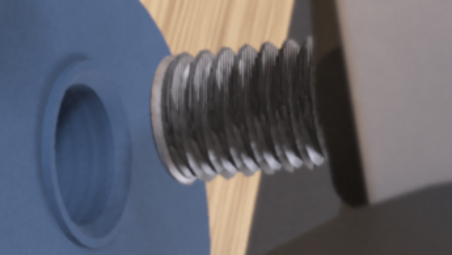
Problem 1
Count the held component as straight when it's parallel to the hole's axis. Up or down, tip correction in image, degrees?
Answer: Up 2°
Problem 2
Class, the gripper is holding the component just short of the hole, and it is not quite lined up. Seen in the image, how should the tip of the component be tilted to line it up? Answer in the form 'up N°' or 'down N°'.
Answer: up 2°
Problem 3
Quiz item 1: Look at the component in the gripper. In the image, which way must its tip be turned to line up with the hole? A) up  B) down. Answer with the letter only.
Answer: A
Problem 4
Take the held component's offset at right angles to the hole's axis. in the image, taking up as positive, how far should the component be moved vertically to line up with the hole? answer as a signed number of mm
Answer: -4 mm
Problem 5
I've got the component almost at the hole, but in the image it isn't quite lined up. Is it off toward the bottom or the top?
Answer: top
